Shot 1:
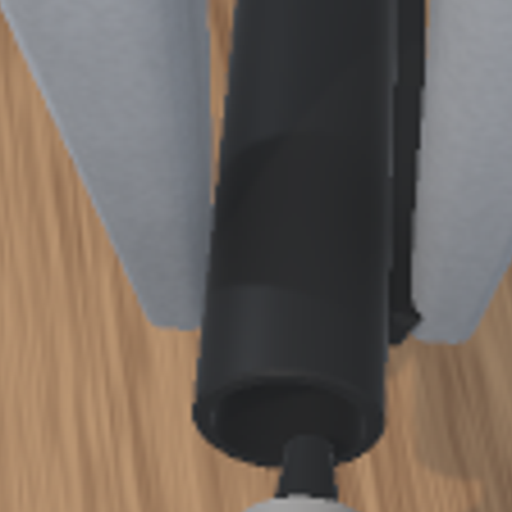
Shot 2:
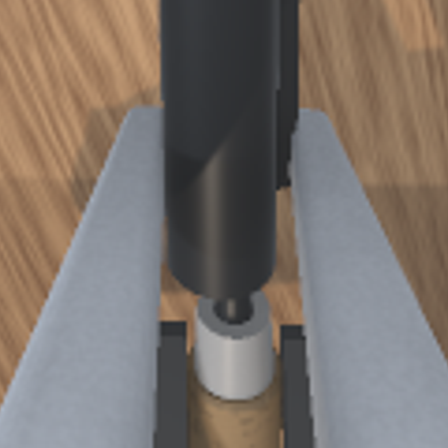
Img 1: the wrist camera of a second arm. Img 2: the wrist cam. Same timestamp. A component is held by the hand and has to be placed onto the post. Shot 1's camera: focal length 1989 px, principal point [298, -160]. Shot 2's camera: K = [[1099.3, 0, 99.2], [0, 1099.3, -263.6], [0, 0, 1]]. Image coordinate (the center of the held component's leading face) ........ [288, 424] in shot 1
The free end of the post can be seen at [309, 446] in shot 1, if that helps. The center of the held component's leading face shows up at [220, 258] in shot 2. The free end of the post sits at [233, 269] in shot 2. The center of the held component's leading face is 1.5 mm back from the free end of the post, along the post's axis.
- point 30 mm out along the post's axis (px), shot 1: [330, 74]
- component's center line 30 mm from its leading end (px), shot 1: [311, 58]
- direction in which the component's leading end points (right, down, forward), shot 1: [-0.05, 0.69, -0.72]
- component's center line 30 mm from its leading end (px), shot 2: [218, 28]
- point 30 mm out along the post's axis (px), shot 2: [231, 41]
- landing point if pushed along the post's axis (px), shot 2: [220, 268]
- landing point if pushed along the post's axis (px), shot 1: [287, 445]
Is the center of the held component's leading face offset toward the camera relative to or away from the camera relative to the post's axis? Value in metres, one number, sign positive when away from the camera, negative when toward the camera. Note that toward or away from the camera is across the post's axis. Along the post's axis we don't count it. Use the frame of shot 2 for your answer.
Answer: 0.0000
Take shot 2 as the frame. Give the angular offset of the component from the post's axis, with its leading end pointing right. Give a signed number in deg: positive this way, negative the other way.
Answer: 0
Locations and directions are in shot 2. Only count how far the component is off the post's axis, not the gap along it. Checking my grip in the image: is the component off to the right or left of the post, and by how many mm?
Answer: Left, 1.4 mm
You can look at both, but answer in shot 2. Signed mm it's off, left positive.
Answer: 1.4 mm
